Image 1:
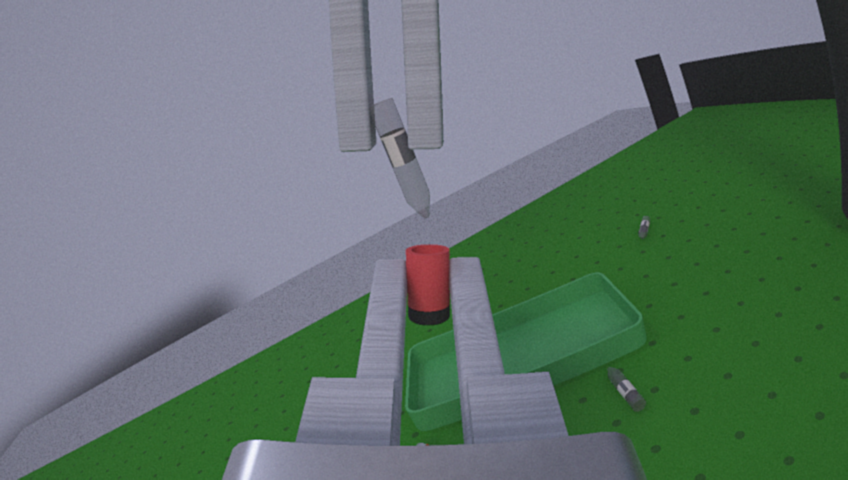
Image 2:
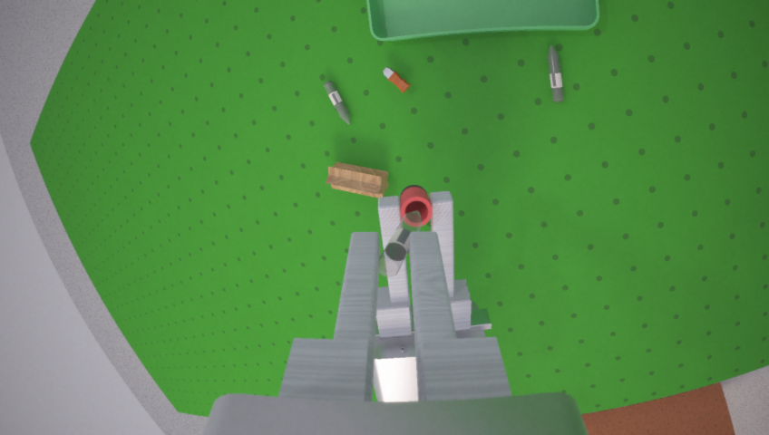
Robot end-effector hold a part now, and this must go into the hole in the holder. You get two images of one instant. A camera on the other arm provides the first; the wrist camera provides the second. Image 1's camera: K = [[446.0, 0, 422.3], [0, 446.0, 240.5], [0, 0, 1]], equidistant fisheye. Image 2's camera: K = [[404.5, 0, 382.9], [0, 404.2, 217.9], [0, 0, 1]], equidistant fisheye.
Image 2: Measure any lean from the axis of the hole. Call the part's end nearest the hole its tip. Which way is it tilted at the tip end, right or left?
right
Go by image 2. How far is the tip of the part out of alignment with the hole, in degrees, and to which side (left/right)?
20 degrees, right
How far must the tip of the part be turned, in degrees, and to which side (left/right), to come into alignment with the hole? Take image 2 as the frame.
20 degrees, left
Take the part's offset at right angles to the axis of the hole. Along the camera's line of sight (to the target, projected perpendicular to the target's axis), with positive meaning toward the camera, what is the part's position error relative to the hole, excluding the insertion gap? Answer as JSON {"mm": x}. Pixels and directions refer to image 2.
{"mm": 3.6}
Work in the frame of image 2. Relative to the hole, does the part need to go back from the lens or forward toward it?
Back from the lens, 3.6 mm.
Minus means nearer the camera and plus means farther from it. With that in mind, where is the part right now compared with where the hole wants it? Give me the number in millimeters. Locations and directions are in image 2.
-3.6 mm
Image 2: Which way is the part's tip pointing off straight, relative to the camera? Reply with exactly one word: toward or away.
toward
